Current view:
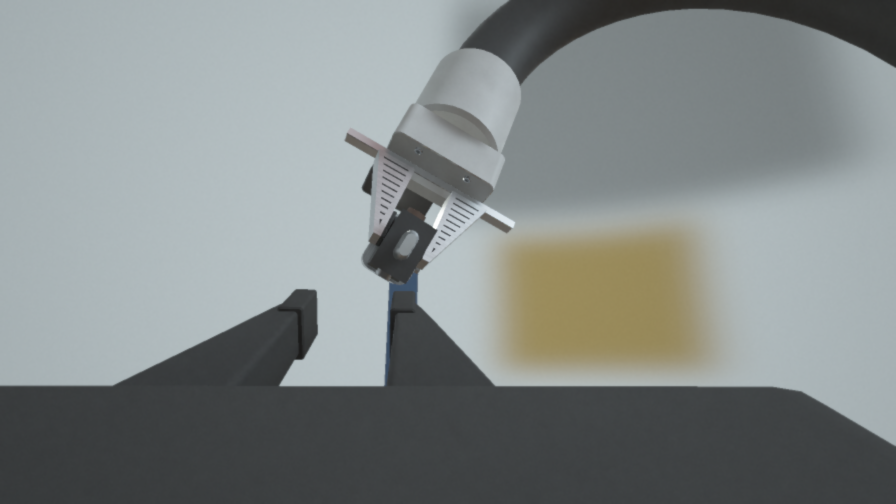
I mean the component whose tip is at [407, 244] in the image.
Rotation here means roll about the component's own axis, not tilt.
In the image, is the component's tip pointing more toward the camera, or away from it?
Toward

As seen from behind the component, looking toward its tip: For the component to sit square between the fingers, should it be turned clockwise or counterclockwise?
Clockwise
